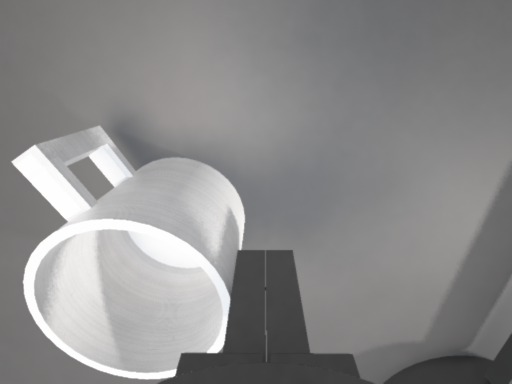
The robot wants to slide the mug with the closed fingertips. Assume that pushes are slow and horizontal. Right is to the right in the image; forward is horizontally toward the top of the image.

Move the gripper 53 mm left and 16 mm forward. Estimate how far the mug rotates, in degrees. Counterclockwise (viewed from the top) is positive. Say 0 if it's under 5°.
17
